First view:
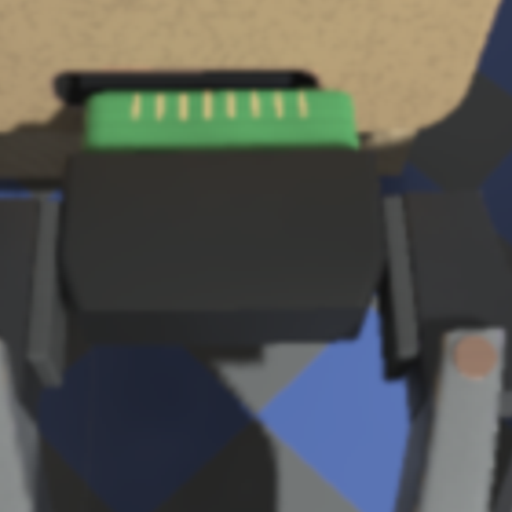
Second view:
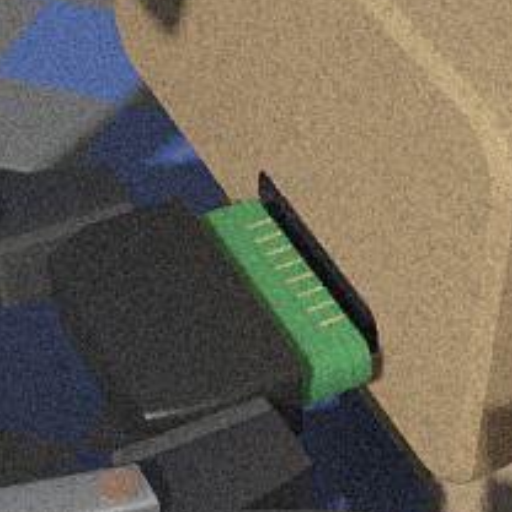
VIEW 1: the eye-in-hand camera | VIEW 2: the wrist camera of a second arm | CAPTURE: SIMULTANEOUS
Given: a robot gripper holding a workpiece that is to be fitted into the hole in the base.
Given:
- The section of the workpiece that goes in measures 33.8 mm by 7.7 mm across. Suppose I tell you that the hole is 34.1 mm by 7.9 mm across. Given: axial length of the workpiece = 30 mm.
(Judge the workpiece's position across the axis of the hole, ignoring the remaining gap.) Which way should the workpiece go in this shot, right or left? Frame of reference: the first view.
It should go left.
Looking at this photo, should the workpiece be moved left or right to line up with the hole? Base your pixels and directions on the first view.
It should be moved left.
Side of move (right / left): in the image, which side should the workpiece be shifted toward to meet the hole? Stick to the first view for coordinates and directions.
Left
